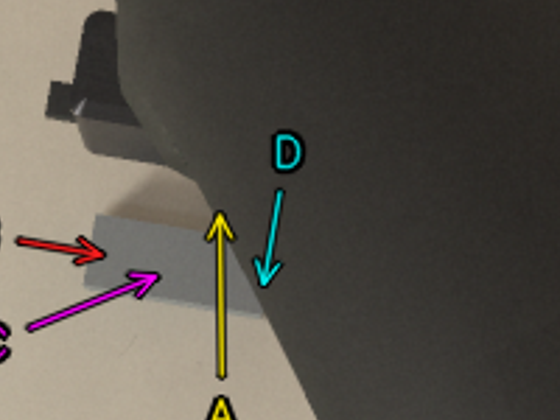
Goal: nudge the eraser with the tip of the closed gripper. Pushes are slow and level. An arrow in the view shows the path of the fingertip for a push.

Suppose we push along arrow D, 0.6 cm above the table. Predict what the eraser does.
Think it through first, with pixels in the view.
The push goes from [280, 191] to [263, 284].
In the view, it goes mostly down.
The center of mass is at [179, 267].
The push's line passes right of the center of mass.
Pushing down, right of the center of mass, turns it clockwise.
Answer: It slides, and turns clockwise by about 20° (seen from above).
